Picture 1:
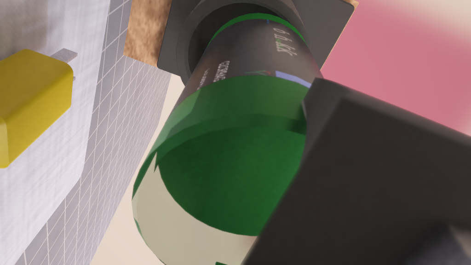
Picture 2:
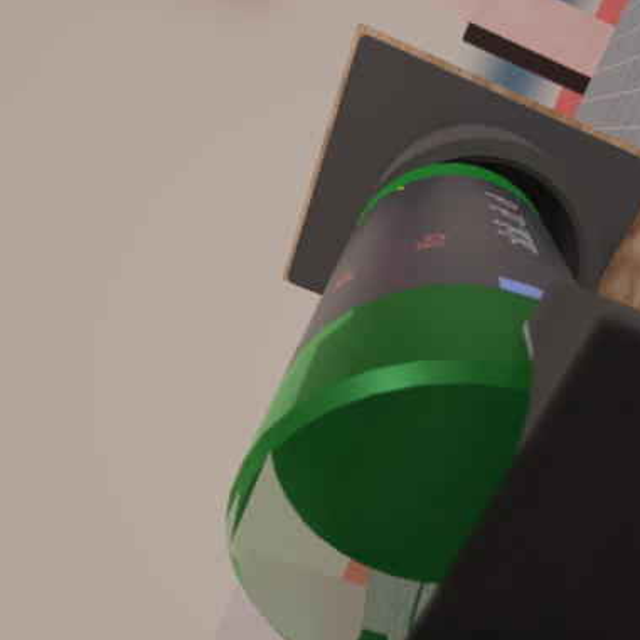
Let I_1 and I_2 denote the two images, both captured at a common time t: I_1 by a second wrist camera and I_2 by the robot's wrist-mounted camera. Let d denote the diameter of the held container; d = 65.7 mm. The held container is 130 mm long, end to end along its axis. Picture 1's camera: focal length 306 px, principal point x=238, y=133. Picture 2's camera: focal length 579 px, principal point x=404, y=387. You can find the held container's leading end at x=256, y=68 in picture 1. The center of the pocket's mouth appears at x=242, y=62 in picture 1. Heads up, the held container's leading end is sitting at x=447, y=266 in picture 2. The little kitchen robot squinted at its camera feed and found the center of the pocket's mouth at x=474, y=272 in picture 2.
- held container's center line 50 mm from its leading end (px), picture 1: x=255, y=101
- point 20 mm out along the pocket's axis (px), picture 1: x=241, y=75
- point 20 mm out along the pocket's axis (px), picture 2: x=477, y=291
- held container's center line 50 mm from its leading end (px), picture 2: x=449, y=330
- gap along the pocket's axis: 2 mm
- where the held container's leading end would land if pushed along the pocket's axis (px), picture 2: x=447, y=265
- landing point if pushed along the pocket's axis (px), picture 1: x=256, y=67

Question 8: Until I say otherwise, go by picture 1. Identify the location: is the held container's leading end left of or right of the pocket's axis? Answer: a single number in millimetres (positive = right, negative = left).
9

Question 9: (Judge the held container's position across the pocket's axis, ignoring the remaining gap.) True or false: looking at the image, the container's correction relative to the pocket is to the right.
False

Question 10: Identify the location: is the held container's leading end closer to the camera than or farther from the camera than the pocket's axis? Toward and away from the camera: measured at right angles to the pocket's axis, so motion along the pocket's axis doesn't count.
farther

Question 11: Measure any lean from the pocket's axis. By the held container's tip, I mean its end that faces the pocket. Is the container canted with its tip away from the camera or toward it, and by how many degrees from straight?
Tip away from the camera, 3.0°

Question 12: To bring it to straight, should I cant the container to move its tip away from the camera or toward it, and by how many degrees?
Tip toward the camera, 3.0°

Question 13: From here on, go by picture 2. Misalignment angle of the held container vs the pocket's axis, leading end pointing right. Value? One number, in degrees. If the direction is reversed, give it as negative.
0.4
